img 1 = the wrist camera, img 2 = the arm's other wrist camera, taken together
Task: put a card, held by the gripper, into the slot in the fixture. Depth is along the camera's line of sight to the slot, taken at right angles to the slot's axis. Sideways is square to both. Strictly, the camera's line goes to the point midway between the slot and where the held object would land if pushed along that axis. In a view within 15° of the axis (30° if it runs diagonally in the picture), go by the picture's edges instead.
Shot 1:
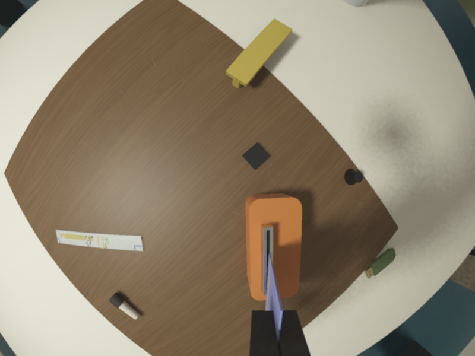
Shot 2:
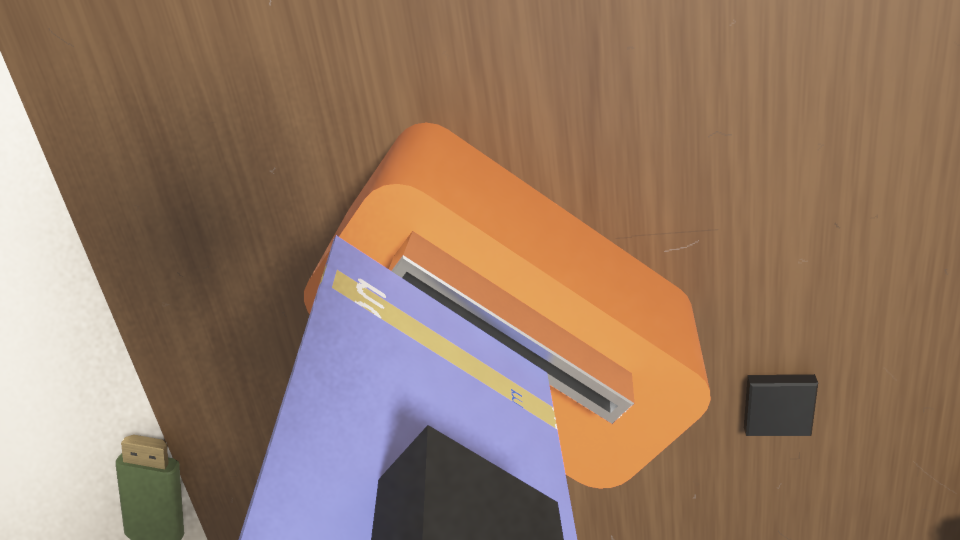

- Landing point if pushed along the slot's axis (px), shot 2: [447, 299]
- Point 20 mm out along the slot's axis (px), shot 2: [504, 404]
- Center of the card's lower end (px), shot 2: [445, 308]
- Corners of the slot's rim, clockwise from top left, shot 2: [406, 271], [618, 405], [610, 413], [400, 280]
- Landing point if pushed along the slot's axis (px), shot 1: [266, 282]
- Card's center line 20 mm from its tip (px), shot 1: [268, 295]
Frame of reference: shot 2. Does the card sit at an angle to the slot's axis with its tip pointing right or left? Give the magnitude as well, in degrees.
7° left
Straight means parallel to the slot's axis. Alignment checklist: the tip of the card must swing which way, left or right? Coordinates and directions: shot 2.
right
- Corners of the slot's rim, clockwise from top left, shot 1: [266, 230], [269, 230], [269, 292], [266, 293]
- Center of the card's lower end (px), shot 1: [267, 284]
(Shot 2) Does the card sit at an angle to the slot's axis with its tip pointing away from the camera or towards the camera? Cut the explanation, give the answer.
Away
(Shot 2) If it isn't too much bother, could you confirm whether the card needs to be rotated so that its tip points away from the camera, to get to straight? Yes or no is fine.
No
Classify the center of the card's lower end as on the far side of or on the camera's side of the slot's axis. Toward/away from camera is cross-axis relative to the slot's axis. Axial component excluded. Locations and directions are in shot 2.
Camera's side
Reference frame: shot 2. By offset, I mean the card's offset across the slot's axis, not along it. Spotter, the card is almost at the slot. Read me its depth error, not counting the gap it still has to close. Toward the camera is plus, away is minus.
+8 mm
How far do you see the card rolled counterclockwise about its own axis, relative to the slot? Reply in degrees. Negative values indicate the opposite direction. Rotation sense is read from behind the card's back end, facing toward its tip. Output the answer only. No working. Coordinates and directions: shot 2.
-3
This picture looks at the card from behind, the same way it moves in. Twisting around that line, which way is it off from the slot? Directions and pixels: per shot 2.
Clockwise.
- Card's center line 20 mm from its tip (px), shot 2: [444, 361]
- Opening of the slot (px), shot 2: [512, 344]
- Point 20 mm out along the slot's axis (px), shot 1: [273, 274]
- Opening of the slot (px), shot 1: [268, 263]
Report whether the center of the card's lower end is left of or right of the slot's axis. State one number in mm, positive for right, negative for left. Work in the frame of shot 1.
-7
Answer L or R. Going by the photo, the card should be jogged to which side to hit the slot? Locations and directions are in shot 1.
R
